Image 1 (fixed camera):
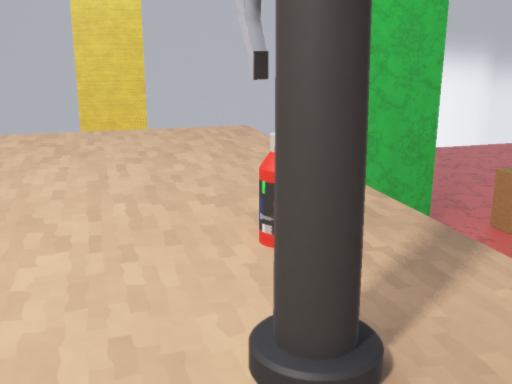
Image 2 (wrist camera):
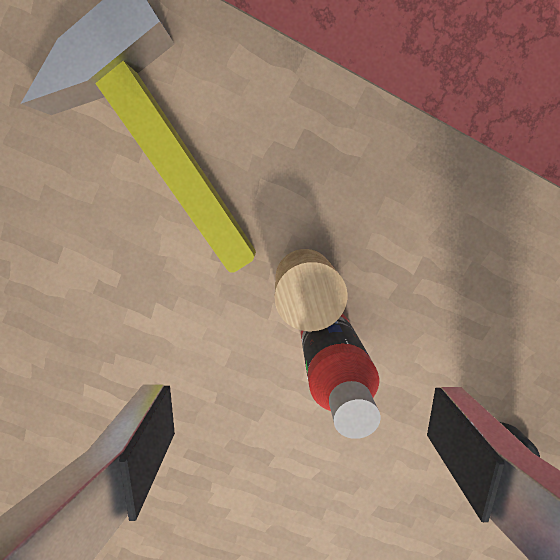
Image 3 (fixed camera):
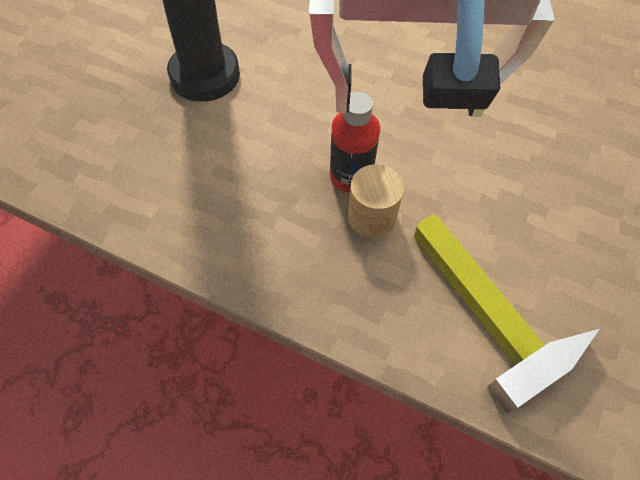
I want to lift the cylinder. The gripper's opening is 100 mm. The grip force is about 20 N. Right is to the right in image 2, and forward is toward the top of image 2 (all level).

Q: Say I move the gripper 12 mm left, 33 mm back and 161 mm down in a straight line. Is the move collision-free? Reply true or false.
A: false
